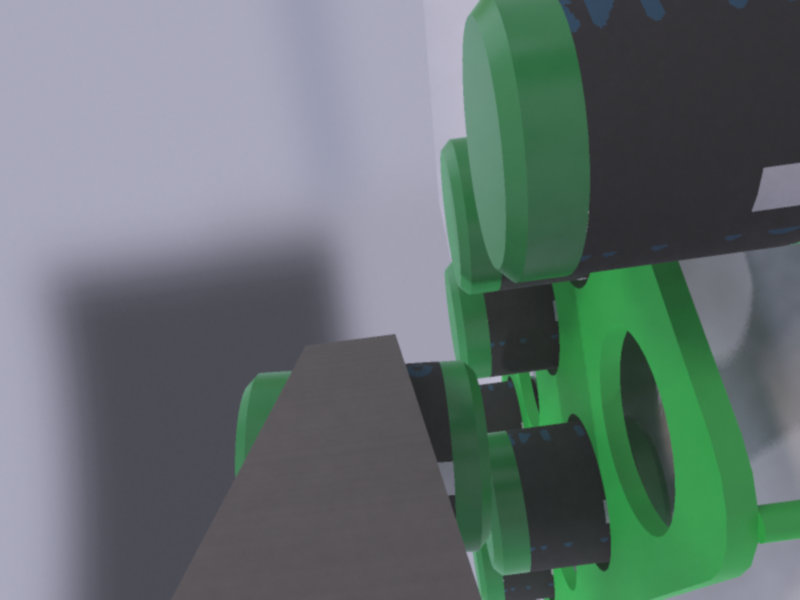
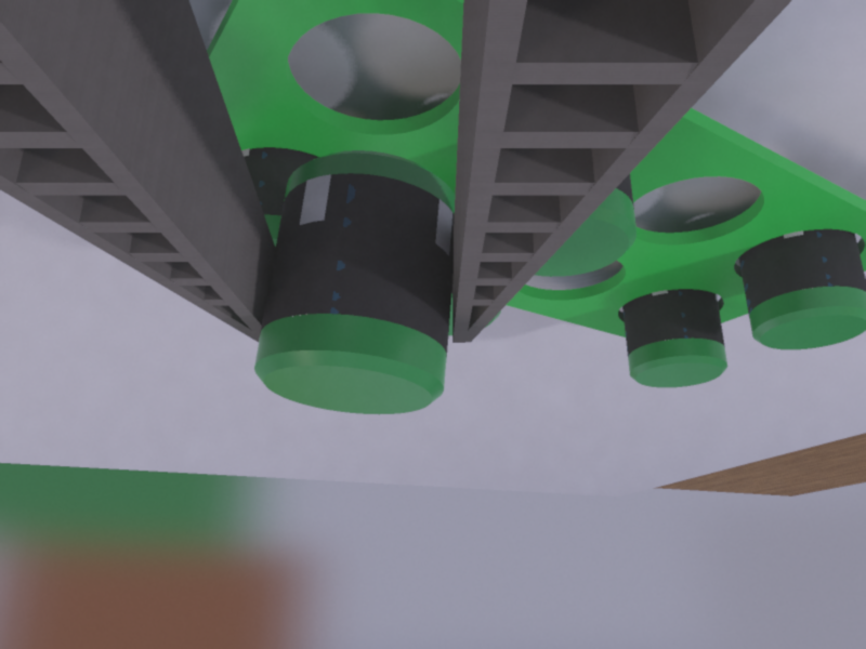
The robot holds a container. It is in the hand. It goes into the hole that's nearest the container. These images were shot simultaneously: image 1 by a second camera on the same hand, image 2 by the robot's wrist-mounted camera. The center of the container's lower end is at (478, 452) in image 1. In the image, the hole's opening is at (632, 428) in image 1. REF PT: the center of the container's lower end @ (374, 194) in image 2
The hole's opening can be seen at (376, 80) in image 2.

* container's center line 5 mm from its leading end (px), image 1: (452, 453)
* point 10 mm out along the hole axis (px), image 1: (579, 435)
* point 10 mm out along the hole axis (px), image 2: (375, 118)
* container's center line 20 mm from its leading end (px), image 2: (362, 282)
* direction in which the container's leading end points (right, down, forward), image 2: [0.08, -0.93, 0.36]
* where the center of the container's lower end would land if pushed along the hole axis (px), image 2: (378, 79)
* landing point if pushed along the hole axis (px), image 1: (633, 431)

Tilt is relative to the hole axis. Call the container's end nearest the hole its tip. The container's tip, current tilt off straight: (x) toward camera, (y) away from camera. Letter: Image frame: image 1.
y

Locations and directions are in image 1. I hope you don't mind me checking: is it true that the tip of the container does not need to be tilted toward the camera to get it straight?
No

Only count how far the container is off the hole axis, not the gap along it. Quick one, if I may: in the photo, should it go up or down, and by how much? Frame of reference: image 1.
Up, 0.6 mm

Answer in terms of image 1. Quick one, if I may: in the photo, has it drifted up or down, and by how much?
Down, 0.6 mm

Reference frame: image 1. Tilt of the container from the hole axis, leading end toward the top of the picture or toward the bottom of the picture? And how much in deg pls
down, 4°

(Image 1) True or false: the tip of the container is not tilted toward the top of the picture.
True
